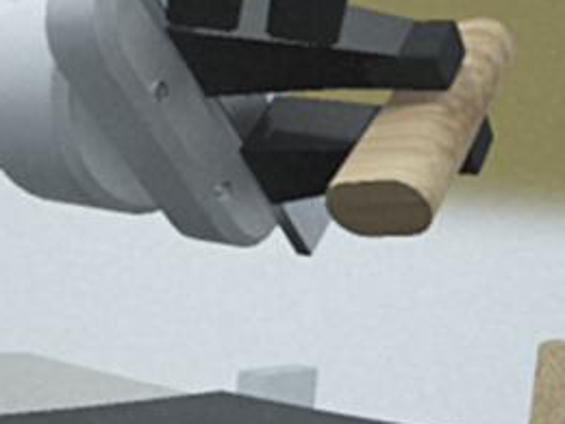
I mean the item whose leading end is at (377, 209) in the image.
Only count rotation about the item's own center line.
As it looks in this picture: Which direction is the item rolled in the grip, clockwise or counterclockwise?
counterclockwise

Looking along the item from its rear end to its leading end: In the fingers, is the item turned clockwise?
yes

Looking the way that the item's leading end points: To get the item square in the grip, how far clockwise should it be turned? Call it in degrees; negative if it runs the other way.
-6
